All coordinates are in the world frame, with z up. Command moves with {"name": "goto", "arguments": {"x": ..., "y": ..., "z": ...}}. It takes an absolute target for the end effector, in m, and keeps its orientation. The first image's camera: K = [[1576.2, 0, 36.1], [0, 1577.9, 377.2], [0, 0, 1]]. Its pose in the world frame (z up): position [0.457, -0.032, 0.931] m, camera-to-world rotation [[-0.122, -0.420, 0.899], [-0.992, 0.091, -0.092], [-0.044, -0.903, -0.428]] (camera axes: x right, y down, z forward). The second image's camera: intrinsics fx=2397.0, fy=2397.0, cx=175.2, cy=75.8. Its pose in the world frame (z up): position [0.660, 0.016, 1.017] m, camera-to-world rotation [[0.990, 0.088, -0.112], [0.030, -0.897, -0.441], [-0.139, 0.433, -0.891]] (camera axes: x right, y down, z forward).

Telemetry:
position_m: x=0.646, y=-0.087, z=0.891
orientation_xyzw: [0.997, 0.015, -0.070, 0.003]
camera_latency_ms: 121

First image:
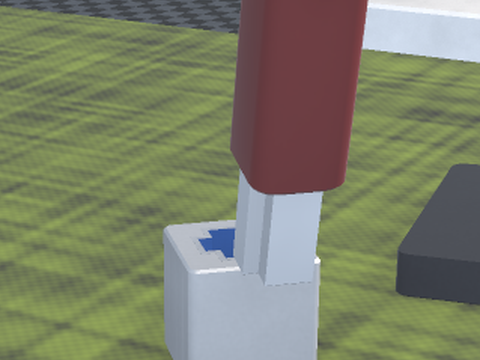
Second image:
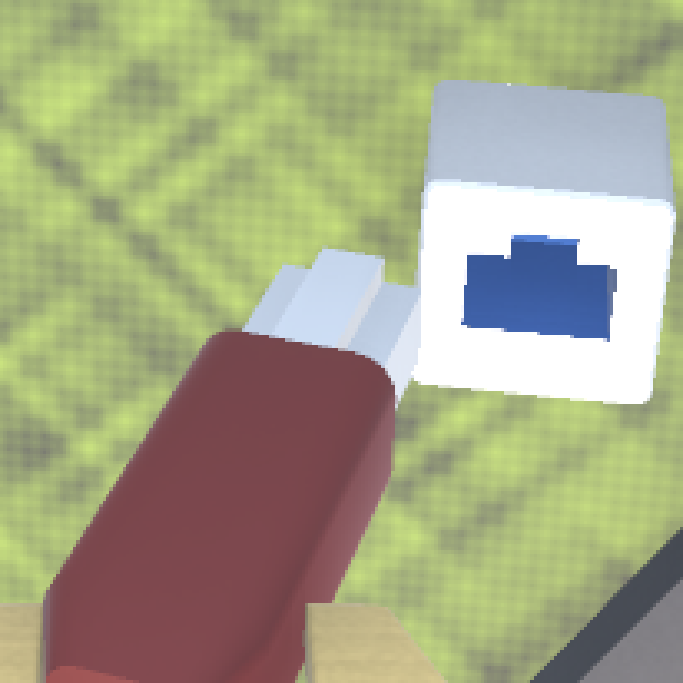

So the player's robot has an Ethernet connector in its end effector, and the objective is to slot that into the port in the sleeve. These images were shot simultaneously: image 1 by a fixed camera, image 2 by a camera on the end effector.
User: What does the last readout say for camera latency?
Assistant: 121 ms
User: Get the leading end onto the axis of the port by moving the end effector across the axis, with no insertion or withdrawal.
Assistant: {"name": "goto", "arguments": {"x": 0.661, "y": -0.085, "z": 0.891}}
